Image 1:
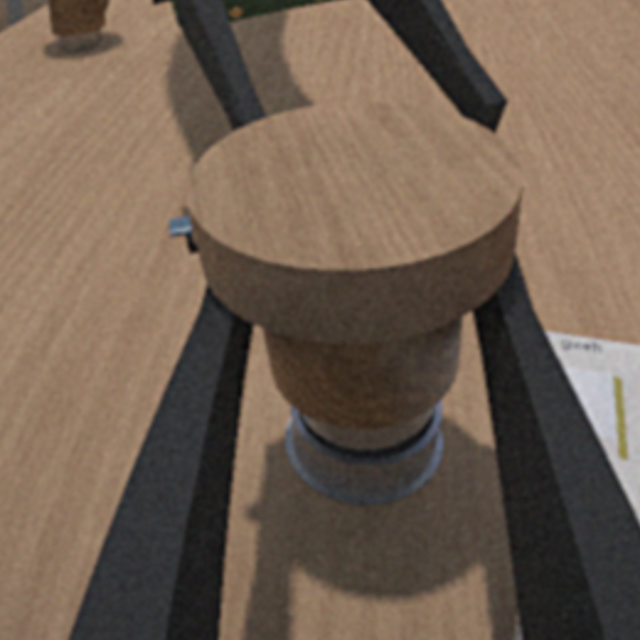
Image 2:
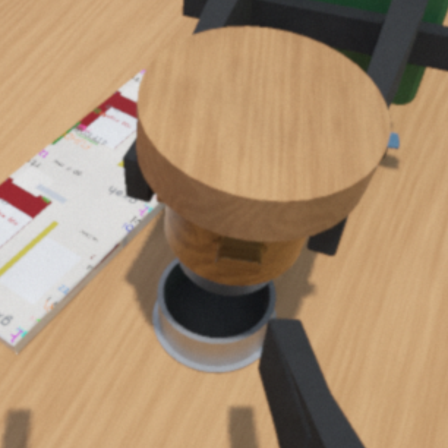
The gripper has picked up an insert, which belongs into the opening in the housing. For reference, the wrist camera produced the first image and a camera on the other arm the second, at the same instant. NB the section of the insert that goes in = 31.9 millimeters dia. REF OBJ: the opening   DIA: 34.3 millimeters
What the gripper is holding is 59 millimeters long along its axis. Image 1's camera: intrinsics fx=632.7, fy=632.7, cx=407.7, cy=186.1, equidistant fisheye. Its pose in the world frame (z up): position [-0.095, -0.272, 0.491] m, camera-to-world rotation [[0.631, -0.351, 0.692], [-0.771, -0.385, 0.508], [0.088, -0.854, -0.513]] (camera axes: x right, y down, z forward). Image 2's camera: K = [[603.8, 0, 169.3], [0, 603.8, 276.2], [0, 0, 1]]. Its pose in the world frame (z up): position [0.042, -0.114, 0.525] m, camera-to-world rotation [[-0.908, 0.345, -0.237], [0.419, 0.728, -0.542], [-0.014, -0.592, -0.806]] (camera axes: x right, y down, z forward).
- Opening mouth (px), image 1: (366, 403)
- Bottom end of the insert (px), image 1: (367, 396)
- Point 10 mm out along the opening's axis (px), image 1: (368, 377)
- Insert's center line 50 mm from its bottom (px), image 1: (356, 212)
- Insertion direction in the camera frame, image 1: [-0.09, 0.85, 0.51]
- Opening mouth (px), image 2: (216, 292)
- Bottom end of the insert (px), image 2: (227, 254)
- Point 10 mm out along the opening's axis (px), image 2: (218, 273)
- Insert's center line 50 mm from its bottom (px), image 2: (256, 134)
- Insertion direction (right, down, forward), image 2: [0.01, 0.59, 0.81]
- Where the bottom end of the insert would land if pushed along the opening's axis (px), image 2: (225, 275)
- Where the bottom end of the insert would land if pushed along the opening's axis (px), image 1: (365, 425)
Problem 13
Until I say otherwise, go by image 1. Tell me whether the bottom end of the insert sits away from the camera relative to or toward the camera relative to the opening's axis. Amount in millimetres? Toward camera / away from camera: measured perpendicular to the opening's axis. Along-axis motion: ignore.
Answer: Toward, 7.1 mm
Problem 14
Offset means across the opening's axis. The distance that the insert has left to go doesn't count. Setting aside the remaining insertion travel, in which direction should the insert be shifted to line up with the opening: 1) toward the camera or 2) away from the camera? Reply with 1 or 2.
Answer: 2
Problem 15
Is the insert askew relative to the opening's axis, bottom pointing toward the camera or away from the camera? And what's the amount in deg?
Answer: Toward, 0.7 degrees
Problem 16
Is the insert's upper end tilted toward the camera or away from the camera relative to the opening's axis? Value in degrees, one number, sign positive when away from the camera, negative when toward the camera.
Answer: 0.7
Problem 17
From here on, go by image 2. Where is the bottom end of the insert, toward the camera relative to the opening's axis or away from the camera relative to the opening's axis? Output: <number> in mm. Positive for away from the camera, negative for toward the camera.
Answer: 6.8
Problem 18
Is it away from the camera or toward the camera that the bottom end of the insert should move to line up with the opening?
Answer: Toward
